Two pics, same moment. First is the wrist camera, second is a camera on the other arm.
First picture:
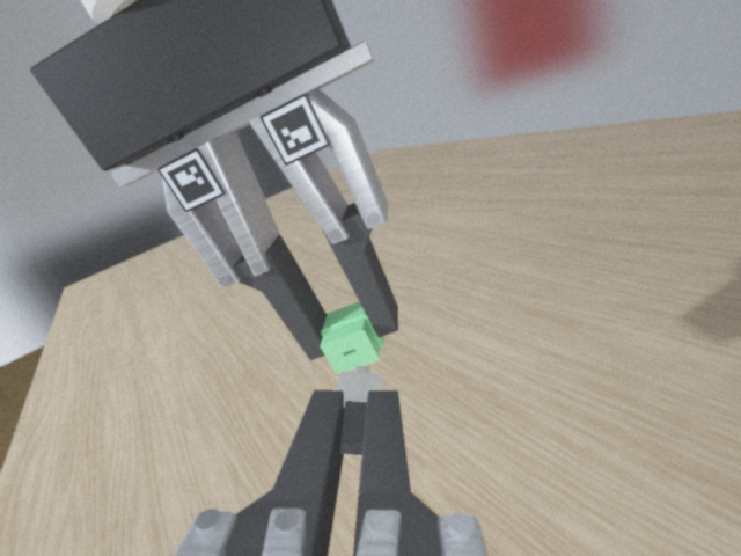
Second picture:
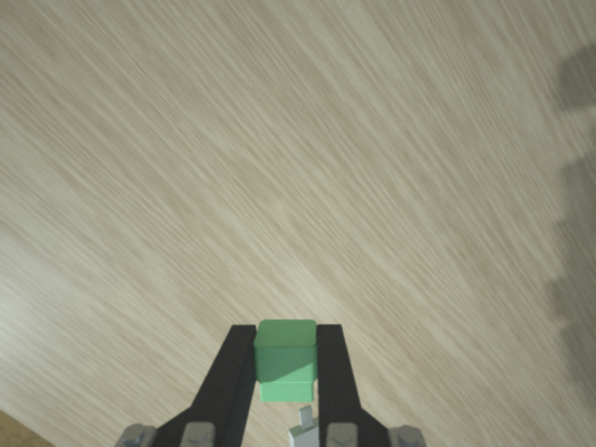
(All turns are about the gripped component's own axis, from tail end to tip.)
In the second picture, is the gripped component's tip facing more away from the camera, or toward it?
Toward
